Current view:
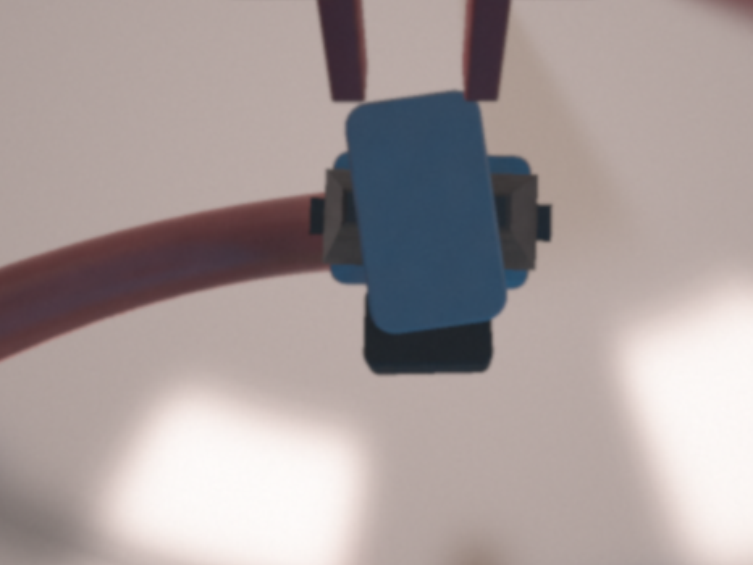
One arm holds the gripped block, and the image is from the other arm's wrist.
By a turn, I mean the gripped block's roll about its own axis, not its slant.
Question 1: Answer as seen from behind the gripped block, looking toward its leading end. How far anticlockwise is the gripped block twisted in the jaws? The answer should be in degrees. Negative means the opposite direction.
-10
